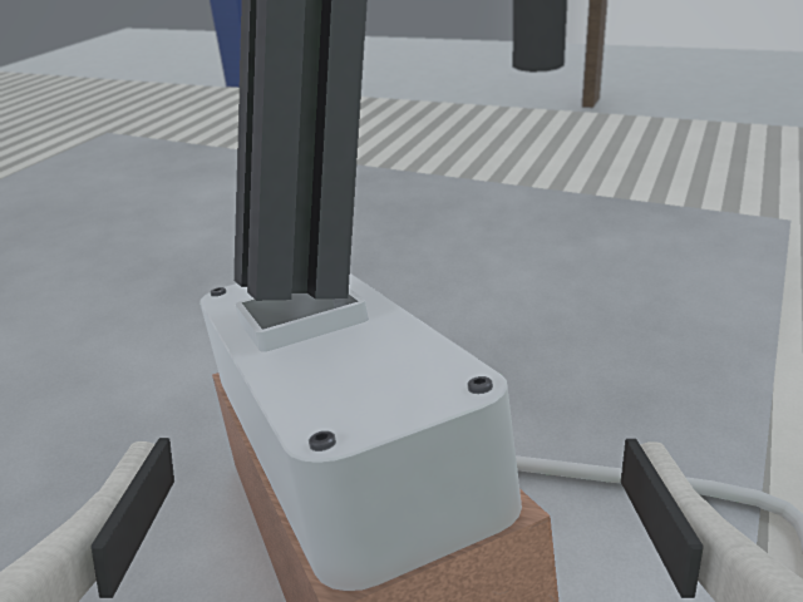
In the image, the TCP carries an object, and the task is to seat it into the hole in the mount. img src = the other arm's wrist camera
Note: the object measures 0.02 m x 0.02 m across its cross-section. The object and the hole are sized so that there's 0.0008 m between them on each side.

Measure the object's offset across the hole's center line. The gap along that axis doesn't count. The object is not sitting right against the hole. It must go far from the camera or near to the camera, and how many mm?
Far from the camera, by 2 mm.
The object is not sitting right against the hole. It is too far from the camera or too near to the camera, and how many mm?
Too near to the camera, by 2 mm.
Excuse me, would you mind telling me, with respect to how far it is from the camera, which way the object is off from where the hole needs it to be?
Too near the camera
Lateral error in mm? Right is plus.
-1 mm
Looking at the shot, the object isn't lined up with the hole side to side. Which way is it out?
Left
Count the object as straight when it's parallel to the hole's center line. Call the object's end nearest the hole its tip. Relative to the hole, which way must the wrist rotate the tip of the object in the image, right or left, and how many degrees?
Right, 15 degrees
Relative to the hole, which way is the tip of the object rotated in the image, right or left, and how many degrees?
Left, 15 degrees
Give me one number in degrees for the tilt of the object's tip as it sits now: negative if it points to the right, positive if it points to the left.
+15°
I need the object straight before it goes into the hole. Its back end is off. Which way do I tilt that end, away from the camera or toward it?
Toward the camera.
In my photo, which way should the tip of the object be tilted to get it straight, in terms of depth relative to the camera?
Away from the camera
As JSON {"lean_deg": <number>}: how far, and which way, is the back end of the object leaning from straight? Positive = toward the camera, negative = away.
{"lean_deg": -5}
